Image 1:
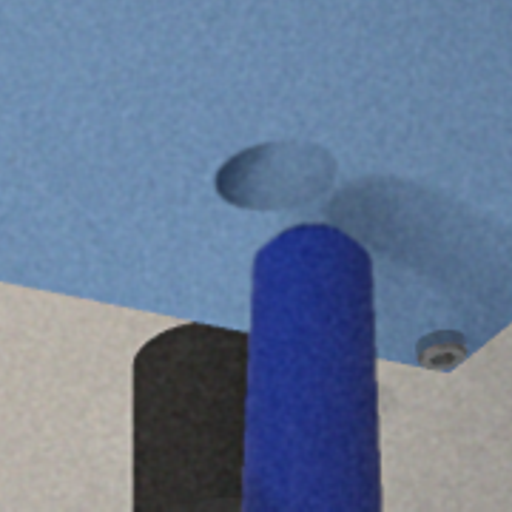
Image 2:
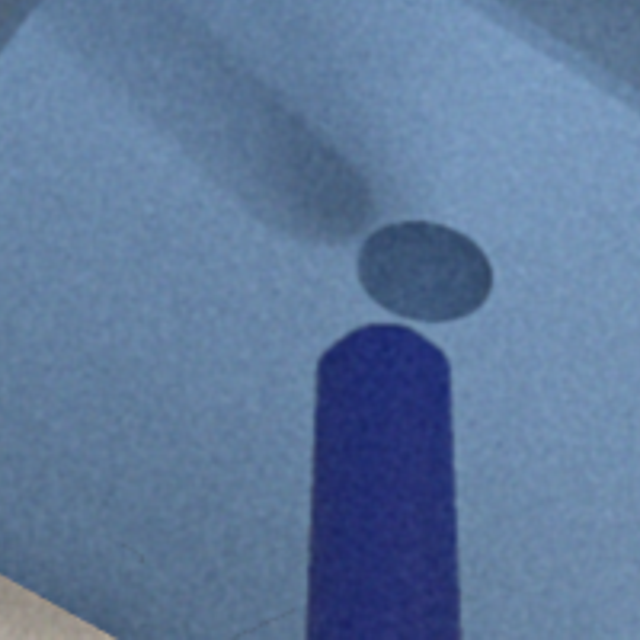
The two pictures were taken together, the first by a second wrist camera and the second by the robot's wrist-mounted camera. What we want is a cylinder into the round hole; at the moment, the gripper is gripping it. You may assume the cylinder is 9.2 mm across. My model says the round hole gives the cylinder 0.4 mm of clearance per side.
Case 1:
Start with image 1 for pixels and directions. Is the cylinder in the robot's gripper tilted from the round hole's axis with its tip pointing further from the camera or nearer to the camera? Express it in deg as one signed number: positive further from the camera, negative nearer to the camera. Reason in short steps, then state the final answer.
Tip at [312, 249]
10 mm back along its center line: [312, 390]
If it were straight, that would be at [329, 396]
The difference has a component of 6.3 px nearer to the camera
At about 6.68 px/mm, that's 6.3 / 6.68 = 0.9 mm
Its tail end leans asin(0.9 / 10) = 5° that way, so its tip points further from the camera
=> 5
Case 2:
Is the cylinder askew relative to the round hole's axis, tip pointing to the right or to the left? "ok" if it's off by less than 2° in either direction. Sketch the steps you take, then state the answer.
Tip at [312, 249]
10 mm back along its center line: [312, 390]
If it were straight, that would be at [329, 396]
The difference has a component of 16.2 px to the left
At about 14.2 px/mm, that's 16.2 / 14.2 = 1.1 mm
Its tail end leans asin(1.1 / 10) = 6° that way, so its tip points to the right
=> Right
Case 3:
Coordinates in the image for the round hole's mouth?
[276, 176]
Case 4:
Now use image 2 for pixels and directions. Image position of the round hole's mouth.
[424, 272]
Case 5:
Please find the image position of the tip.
[383, 351]
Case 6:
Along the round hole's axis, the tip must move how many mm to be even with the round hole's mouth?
6.1 mm
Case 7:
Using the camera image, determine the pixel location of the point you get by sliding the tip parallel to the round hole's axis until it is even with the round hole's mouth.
[393, 273]
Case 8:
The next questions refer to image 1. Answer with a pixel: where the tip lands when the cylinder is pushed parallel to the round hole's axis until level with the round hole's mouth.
[303, 170]
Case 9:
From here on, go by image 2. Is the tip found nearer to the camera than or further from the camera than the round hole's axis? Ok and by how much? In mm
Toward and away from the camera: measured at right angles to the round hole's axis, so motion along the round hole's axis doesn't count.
0.5 mm further
